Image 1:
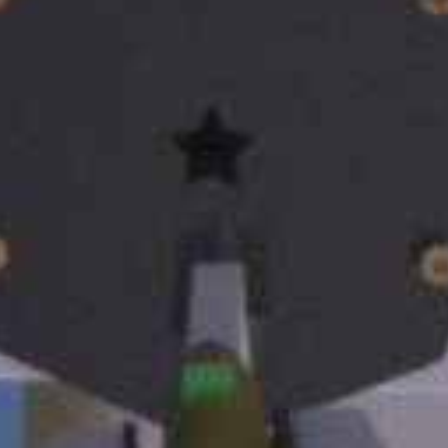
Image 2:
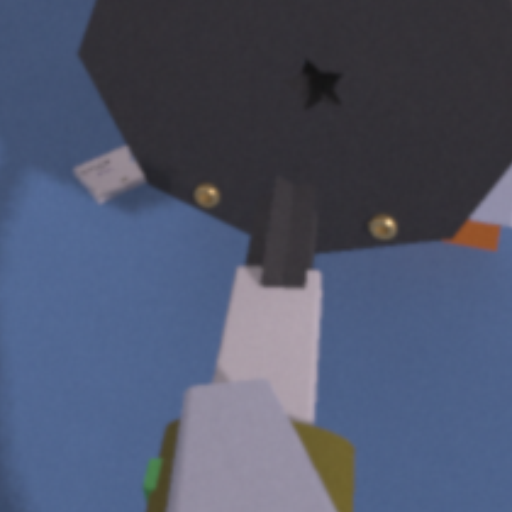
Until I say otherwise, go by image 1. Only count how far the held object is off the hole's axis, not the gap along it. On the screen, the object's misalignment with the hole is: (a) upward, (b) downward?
(b) downward

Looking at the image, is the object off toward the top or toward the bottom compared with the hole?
It's off toward the bottom of the image.

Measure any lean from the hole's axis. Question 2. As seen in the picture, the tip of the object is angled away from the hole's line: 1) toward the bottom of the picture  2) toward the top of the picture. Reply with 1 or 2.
2

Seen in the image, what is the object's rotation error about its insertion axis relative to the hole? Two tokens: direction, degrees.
anticlockwise 4

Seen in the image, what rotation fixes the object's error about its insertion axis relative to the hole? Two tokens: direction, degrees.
clockwise 4

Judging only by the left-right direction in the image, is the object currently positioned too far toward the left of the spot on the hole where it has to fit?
No
